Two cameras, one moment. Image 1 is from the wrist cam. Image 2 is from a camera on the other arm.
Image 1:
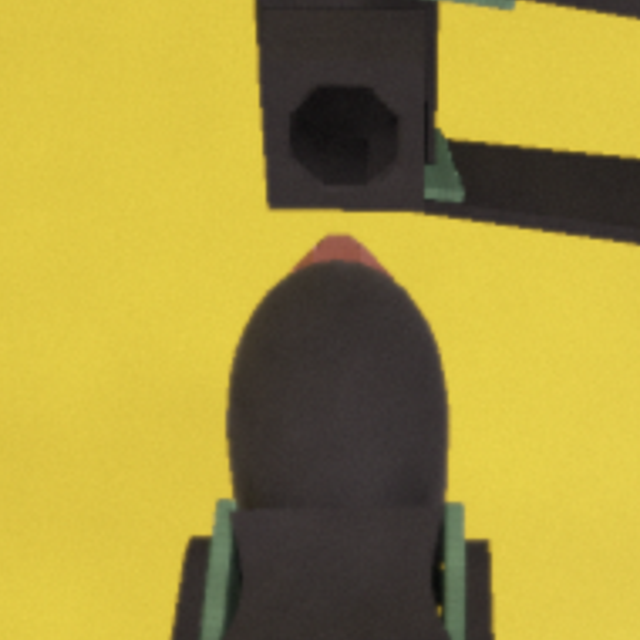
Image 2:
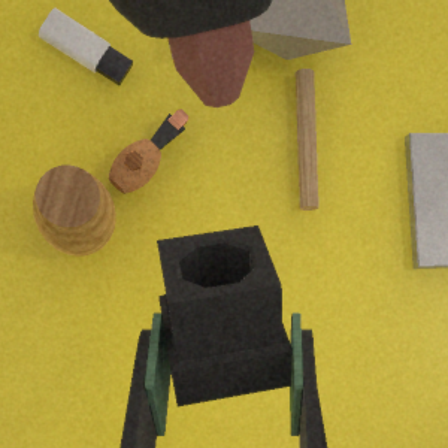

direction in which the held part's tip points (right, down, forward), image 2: [0.14, 0.67, 0.73]
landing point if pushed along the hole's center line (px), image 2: (234, 262)
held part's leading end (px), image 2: (221, 98)
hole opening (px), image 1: (343, 139)
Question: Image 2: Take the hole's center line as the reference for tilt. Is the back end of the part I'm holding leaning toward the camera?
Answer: Yes.
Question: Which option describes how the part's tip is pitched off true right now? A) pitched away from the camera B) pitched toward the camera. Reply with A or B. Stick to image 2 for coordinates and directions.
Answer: A
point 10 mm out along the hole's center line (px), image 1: (339, 184)
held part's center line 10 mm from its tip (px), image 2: (207, 27)
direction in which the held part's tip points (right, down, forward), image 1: [-0.02, -0.80, 0.60]
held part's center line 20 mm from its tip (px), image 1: (339, 391)
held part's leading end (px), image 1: (338, 253)
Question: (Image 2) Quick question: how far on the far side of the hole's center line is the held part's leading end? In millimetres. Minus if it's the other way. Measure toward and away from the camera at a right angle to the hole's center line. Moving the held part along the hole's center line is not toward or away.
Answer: -0.5
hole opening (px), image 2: (216, 261)
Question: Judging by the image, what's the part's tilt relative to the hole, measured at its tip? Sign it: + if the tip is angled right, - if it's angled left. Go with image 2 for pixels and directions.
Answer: 6°
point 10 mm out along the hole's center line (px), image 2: (211, 211)
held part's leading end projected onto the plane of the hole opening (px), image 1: (350, 115)
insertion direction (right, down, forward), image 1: [0.02, -0.73, 0.68]
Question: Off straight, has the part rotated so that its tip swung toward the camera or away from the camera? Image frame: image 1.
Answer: Toward the camera
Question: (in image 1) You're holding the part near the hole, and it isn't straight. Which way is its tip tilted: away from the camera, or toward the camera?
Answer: toward
